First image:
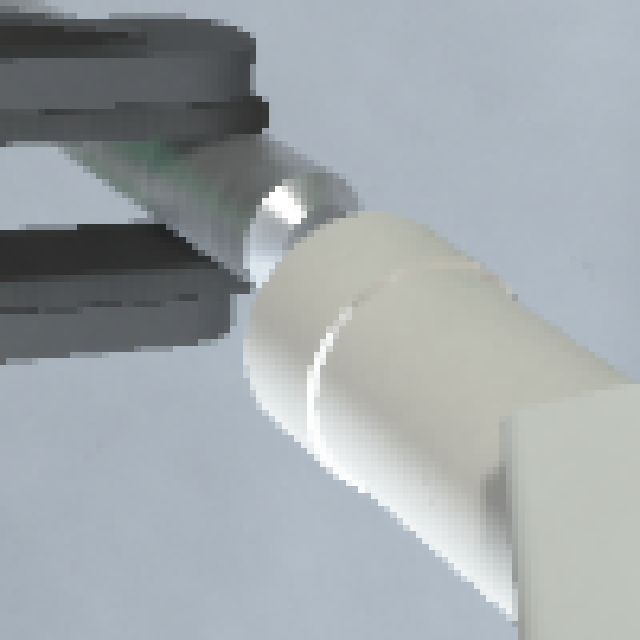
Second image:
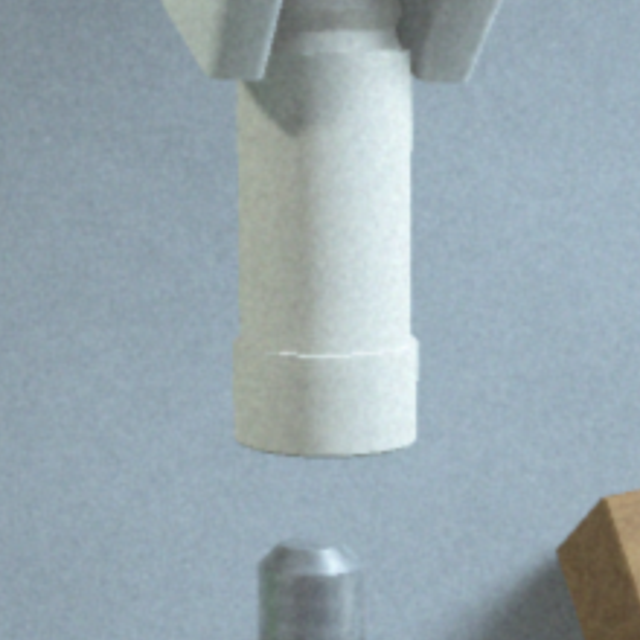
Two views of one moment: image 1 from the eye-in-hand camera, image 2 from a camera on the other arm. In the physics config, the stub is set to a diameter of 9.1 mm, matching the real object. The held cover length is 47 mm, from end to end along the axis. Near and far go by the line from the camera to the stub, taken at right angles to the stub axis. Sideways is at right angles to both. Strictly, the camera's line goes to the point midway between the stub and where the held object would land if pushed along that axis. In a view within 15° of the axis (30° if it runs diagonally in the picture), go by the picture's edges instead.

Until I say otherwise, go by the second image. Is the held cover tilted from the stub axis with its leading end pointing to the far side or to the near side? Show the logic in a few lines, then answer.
If it were straight, the held cover would be seen about 83° from end-on
It's seen about 78° from end-on
Its tail end leans 83 - 78 = 5° to the near side, so its leading end points to the far side
=> Far side
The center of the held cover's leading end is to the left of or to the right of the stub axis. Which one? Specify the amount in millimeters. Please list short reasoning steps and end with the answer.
Leading end at (324, 438), stub at (310, 543)
Gap along the axis ≈ 9.5 mm
Pushed straight on, it lands at (325, 552)
Its miss has a component of 14.3 px right
Scale that way ≈ 11.97 px/mm
Offset = 14.3 / 11.97 = 1.2 mm
=> Right, 1.2 mm
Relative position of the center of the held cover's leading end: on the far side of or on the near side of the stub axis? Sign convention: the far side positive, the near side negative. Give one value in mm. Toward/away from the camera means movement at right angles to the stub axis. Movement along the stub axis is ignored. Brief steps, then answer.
The second image: leading end at (324, 438), stub at (310, 543)
The first image: leading end at (352, 324), stub at (320, 246)
Let g be the gap along the axis, d the offset away from the second image's camera, and s the offset to the right in the second image
s ≈ 1.2 mm
In the second image it looks 8.7 mm out along the axis: 0.98 g + 0.18 d = 8.7
In the first image it looks 3.0 mm across the axis (down is positive): -0.54 d + 0.84 s = 3.0
Solving: g = 9.6 mm, d = -3.7 mm
=> -3.7
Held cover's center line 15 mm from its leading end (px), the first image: (480, 425)
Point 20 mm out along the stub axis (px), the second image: (309, 309)
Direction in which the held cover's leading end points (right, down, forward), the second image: [0.02, 0.99, 0.15]
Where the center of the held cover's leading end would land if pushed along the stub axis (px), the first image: (269, 269)
